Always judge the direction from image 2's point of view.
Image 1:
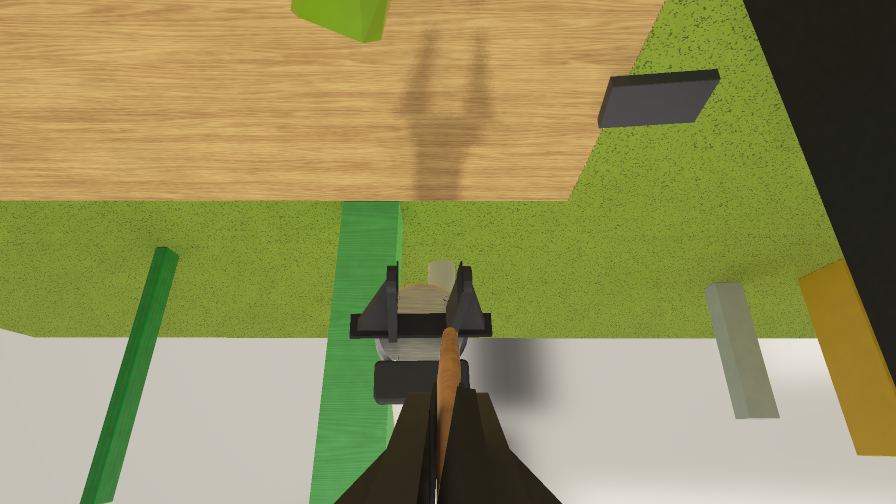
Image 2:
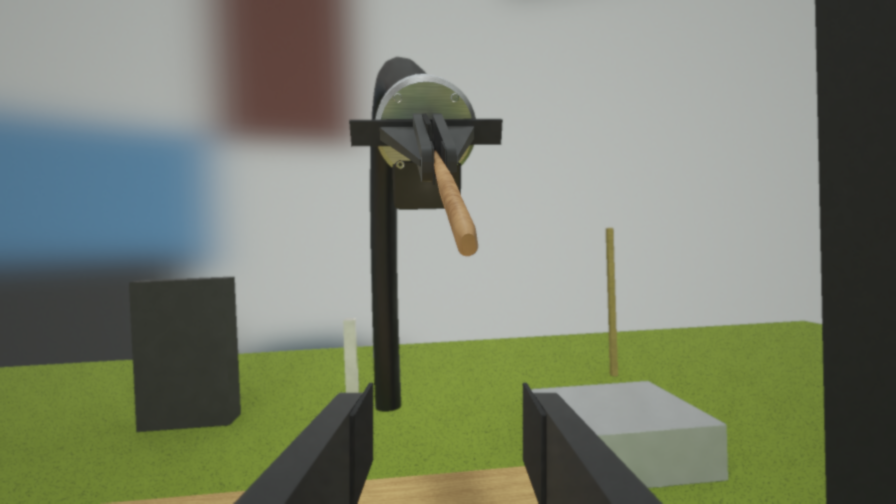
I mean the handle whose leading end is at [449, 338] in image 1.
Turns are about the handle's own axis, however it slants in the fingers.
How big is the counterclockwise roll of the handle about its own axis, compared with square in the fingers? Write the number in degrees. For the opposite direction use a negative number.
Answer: 9.9

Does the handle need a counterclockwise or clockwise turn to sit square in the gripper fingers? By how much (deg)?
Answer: 9.9 degrees clockwise
